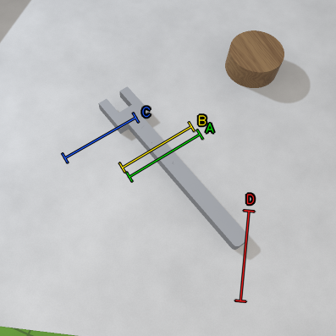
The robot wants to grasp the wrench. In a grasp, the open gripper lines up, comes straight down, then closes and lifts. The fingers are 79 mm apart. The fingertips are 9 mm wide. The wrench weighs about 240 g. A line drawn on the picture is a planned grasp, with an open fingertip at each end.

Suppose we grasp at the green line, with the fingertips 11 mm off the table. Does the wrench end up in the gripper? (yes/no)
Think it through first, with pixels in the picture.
Open fingertips: (129, 176) and (199, 134)
Way in: clear.
Between the pads: nothing. They close 2 mm short of it.
Answer: no
